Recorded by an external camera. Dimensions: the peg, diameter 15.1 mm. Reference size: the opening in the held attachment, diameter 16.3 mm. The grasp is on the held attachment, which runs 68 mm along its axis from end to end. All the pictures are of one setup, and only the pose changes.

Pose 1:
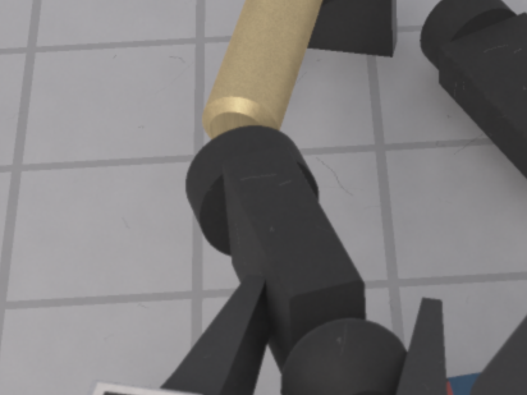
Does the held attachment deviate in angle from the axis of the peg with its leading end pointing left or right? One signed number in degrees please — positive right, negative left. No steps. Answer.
-26
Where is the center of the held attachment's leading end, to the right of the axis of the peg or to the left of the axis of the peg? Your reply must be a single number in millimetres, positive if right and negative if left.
3.8

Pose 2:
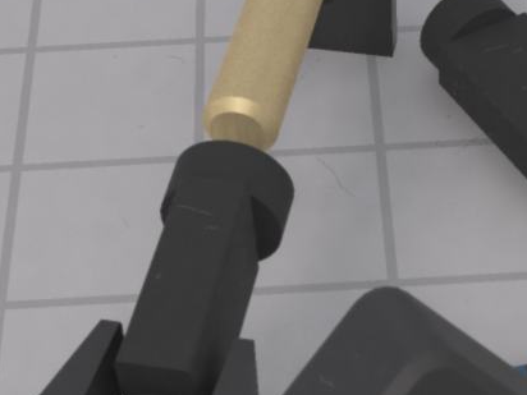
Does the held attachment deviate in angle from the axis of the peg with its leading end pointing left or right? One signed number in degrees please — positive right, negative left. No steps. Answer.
-1
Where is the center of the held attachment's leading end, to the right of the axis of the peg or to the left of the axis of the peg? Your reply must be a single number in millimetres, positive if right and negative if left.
2.5

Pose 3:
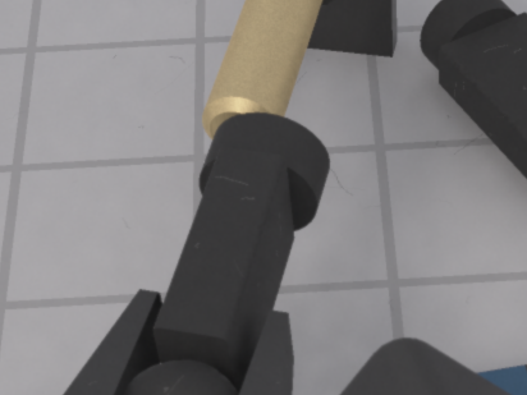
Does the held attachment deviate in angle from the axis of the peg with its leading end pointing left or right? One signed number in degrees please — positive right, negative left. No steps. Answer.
0
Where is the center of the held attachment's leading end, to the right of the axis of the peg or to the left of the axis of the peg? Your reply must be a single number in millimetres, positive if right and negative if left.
7.4

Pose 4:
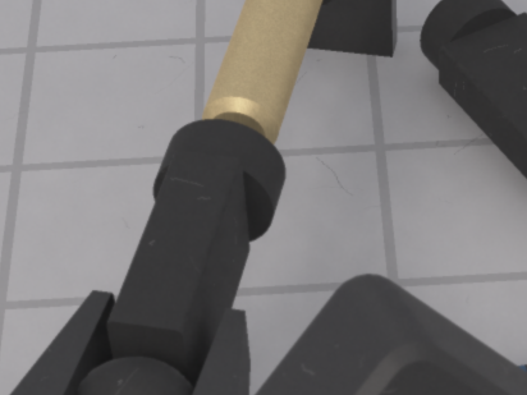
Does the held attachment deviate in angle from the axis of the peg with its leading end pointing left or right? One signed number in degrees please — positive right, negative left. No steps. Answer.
0
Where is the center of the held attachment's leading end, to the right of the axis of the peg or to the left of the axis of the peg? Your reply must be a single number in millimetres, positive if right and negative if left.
0.0

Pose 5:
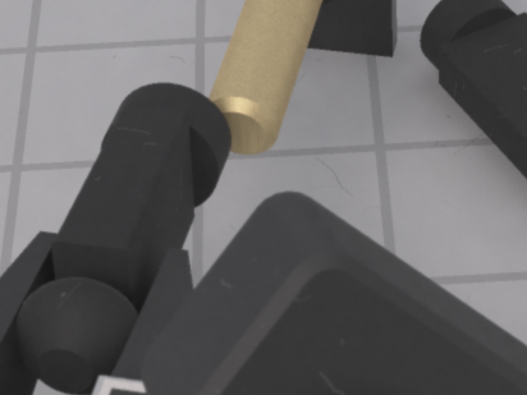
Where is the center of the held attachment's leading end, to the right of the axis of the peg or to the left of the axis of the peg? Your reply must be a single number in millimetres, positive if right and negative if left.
-11.5

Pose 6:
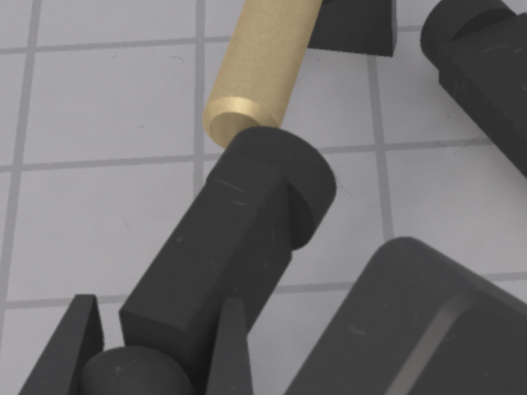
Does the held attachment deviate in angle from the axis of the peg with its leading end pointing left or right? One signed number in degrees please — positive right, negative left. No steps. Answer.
11
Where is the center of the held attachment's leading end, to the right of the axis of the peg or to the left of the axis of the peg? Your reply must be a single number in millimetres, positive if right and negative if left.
10.5

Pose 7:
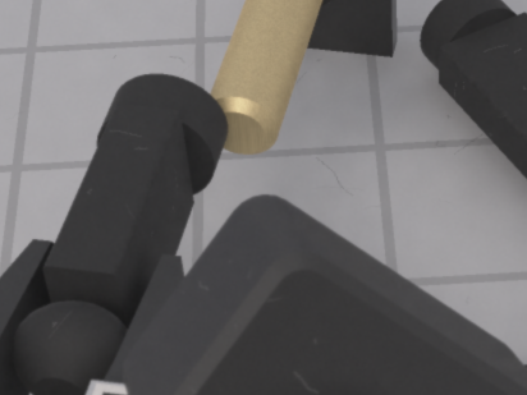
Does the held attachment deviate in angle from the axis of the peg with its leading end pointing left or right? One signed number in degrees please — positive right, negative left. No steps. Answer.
0
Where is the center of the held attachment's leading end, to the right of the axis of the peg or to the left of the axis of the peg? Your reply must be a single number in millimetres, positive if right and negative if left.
-13.0

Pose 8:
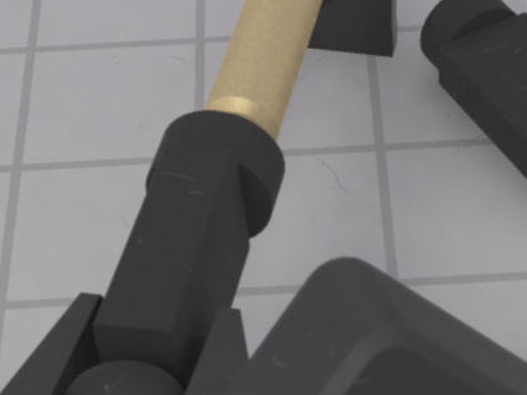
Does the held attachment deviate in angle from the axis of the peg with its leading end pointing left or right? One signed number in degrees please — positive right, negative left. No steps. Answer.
0
